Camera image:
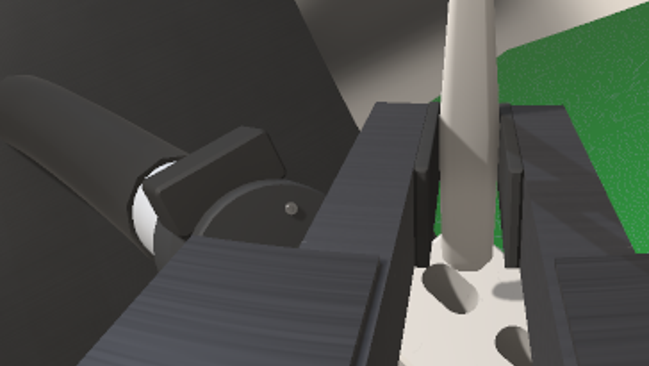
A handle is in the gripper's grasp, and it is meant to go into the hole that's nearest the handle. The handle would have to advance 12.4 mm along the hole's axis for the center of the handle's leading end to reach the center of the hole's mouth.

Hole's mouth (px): (450, 288)
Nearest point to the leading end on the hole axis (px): (459, 266)
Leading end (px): (467, 266)

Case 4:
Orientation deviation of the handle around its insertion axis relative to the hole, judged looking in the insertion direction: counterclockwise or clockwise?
counterclockwise

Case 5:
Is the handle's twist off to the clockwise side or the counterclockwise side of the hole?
counterclockwise

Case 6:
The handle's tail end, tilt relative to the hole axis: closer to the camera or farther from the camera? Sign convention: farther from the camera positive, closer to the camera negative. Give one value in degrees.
8

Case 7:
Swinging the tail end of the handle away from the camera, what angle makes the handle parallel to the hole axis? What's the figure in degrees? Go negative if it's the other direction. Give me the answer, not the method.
-8

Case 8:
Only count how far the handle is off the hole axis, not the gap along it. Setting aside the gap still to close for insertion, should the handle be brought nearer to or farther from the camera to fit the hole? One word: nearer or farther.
nearer

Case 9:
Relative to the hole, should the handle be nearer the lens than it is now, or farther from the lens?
Nearer

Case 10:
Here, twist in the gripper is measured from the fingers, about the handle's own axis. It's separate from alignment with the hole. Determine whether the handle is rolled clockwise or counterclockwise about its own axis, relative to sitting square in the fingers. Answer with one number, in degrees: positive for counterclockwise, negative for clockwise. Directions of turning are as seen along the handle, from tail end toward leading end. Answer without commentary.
0
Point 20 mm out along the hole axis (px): (466, 252)
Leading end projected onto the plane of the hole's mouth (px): (457, 287)
